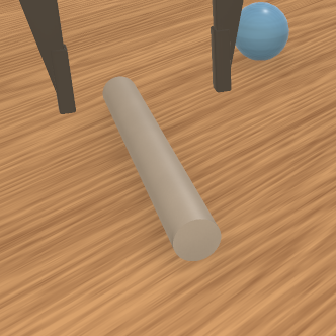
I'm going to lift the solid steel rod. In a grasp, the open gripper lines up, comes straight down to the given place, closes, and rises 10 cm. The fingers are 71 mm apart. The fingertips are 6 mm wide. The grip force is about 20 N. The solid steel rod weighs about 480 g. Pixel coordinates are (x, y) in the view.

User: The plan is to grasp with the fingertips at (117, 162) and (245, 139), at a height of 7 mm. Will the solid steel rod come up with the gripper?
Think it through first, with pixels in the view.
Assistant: Way in: clear.
The fingers overlap it by 14 mm from their tips.
Width at the pads: 20 mm
Once gripped, the pads press on it head-on.
Weight: about 480 g
Center of mass: (151, 152), 2 mm horizontally from the middle of where it's gripped
The pads can hold that.
Answer: Yes
